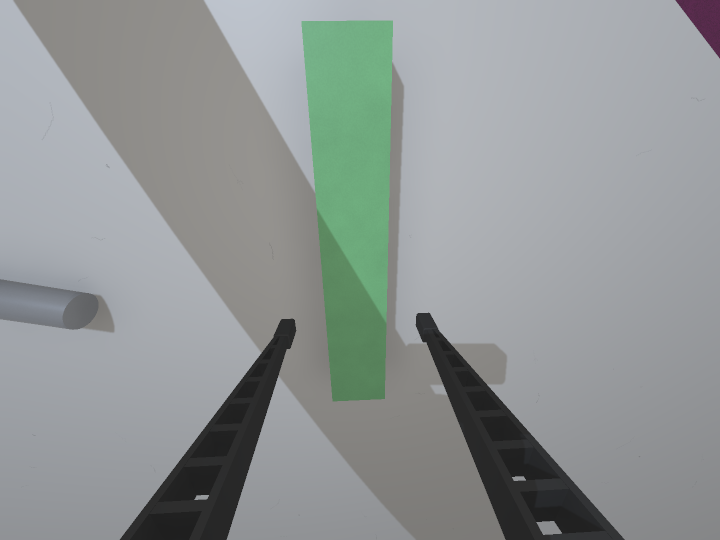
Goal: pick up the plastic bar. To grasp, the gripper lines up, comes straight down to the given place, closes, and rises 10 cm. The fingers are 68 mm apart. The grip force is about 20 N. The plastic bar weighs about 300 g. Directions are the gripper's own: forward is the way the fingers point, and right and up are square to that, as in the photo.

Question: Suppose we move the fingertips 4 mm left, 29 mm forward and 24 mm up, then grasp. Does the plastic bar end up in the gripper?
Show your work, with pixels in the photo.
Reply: Open fingertips: [294, 266] and [400, 262]
Their height above the table: 38 mm
Way in: clear.
Between the pads: nothing. They close 8 mm short of it.
Answer: No
